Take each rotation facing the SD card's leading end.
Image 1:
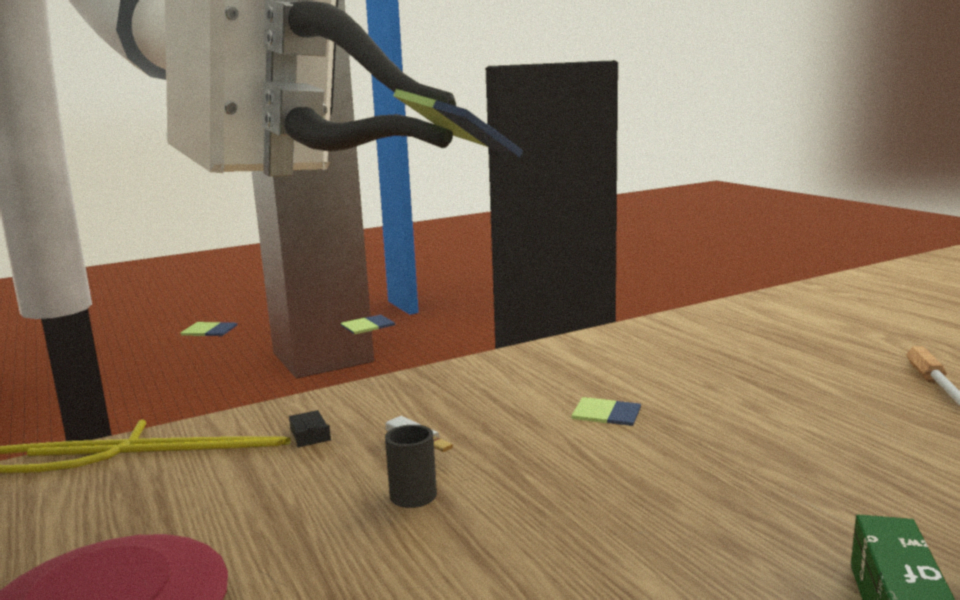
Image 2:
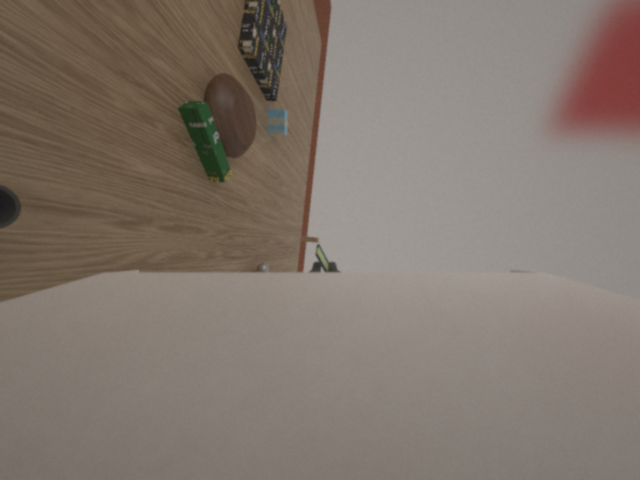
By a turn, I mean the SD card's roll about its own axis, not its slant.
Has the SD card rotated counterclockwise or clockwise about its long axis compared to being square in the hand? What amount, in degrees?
clockwise, 27.4°
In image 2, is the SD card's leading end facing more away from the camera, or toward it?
away
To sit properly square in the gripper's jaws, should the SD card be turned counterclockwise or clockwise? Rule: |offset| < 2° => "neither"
counterclockwise
